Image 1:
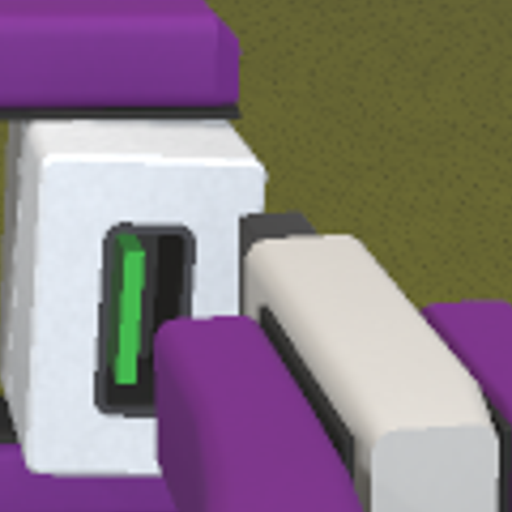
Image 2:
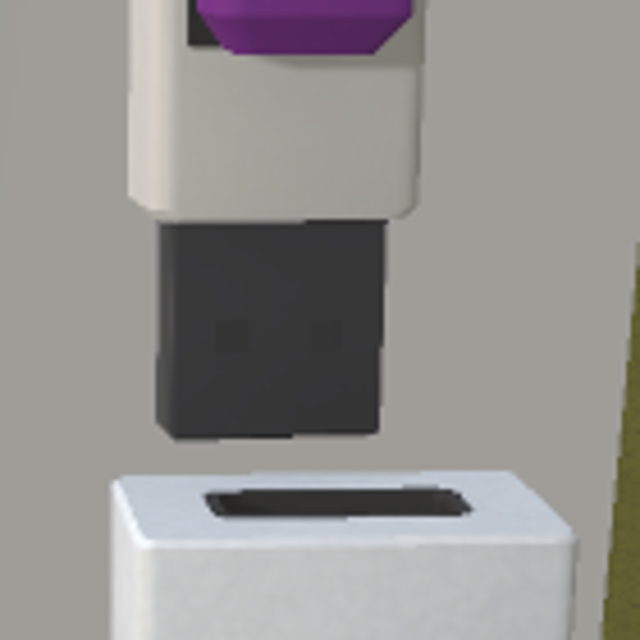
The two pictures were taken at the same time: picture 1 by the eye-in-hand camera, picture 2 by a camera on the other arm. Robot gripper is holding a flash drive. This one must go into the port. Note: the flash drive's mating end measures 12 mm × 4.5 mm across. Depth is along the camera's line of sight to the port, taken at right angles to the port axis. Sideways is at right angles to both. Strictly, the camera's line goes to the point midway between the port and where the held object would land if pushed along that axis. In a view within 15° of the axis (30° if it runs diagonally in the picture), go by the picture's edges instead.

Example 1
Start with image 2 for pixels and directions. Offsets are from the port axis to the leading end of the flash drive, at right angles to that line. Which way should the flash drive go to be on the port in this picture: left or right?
right
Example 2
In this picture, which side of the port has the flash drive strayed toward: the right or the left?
It has strayed toward the left.
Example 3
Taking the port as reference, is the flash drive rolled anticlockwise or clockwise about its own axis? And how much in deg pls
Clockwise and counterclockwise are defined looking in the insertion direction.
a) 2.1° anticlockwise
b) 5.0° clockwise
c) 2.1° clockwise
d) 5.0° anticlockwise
d
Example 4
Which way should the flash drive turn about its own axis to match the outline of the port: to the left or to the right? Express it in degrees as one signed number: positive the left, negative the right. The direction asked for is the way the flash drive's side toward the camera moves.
5.0
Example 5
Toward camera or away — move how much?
8 mm toward the camera.
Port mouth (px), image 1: (144, 321)
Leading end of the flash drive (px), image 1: (270, 296)
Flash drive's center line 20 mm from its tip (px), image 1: (327, 383)
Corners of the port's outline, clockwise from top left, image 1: (114, 233), (186, 235), (173, 407), (103, 406)
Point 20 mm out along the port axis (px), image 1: (187, 409)
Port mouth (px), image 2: (337, 503)
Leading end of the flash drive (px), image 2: (267, 431)
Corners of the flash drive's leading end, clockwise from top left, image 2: (154, 426), (360, 420), (380, 435), (170, 442)
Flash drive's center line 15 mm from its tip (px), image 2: (273, 154)
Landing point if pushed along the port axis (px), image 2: (266, 470)
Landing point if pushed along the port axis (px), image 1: (264, 288)
